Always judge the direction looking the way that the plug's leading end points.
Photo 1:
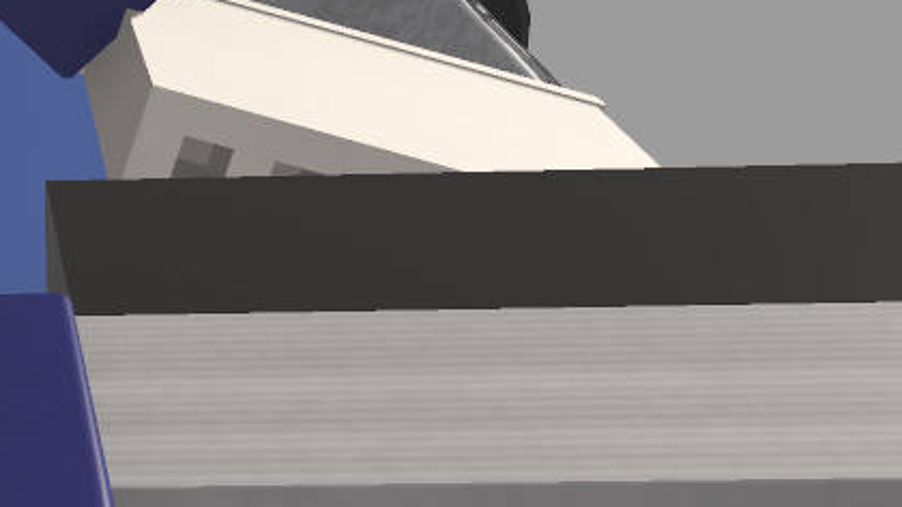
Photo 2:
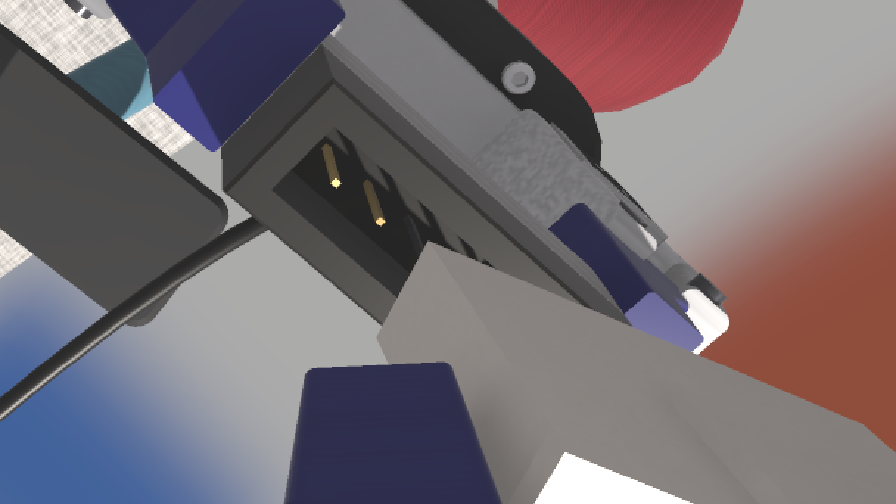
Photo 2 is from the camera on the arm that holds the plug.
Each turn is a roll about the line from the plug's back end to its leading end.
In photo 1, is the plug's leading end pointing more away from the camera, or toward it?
toward
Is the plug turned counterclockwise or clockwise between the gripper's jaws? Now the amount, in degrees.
clockwise, 29°
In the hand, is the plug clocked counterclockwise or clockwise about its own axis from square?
clockwise
